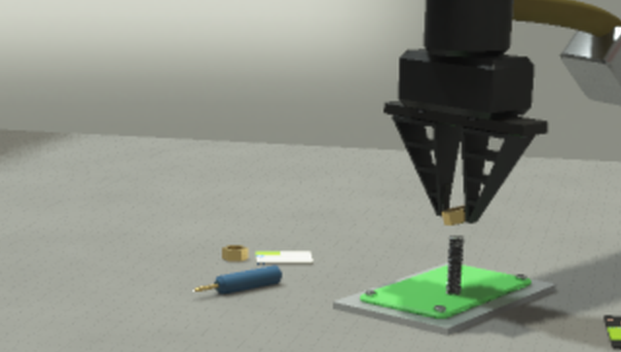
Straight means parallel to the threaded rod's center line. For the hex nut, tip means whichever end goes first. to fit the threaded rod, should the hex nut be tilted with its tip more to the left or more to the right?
left
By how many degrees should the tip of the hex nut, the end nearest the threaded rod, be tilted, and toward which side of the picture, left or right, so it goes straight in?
15° to the left
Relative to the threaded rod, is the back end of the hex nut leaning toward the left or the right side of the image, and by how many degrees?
Toward the left side, 15 degrees
